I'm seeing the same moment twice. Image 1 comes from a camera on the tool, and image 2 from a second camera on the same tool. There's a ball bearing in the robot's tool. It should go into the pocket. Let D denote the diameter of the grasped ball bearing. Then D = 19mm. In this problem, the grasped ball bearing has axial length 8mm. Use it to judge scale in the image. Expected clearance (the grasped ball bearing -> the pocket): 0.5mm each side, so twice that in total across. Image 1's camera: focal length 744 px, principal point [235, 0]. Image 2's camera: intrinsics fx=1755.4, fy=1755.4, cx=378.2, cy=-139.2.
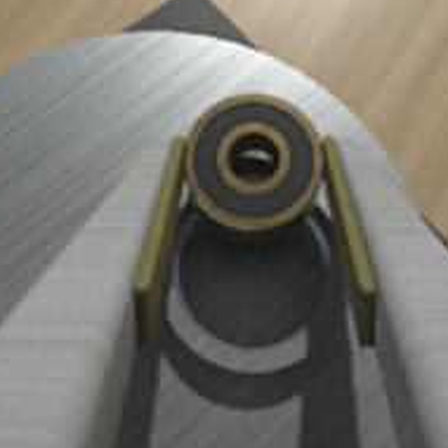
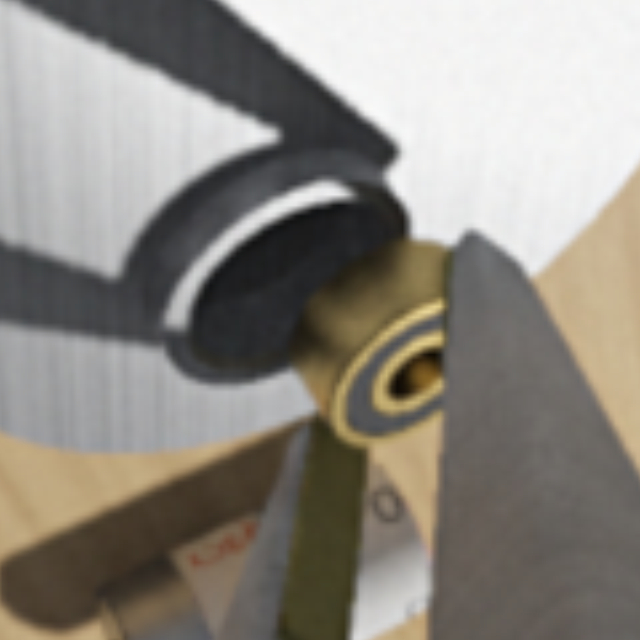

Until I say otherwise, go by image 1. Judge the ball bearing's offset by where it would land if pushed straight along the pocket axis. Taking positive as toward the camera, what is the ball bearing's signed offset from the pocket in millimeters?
-12.4 mm
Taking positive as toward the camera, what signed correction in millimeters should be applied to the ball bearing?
+12.4 mm
